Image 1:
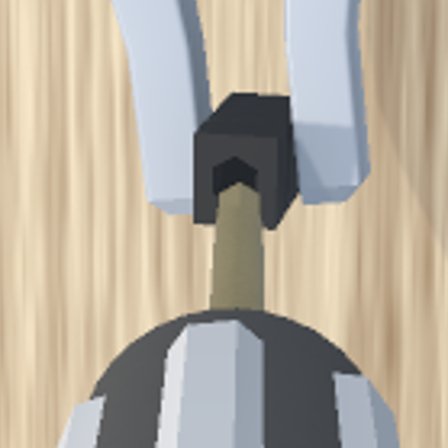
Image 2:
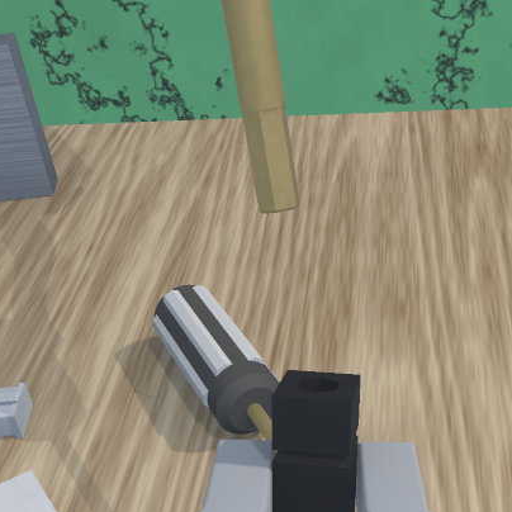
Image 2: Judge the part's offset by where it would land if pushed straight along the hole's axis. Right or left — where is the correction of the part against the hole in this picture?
Right
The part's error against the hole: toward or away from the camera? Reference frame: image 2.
Toward
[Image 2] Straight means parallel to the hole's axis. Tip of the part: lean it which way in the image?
Left
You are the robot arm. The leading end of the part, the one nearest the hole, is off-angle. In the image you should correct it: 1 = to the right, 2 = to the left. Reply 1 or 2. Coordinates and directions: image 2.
2
